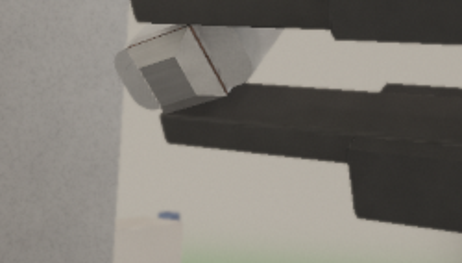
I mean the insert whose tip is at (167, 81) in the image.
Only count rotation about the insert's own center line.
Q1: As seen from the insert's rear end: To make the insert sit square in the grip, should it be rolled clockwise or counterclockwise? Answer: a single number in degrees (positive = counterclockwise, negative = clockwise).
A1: 19

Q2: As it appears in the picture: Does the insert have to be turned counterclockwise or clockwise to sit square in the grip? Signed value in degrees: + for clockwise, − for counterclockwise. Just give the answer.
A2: 19
